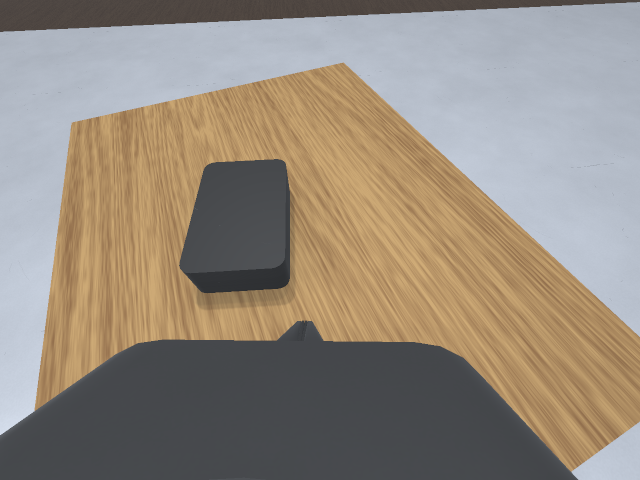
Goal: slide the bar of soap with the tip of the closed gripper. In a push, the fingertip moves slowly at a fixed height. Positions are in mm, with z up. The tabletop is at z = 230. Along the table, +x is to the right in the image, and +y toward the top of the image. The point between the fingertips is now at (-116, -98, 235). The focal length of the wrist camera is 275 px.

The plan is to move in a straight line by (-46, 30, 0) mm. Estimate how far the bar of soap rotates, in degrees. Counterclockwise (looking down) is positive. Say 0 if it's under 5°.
-15

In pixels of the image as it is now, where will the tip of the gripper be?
(225, 273)
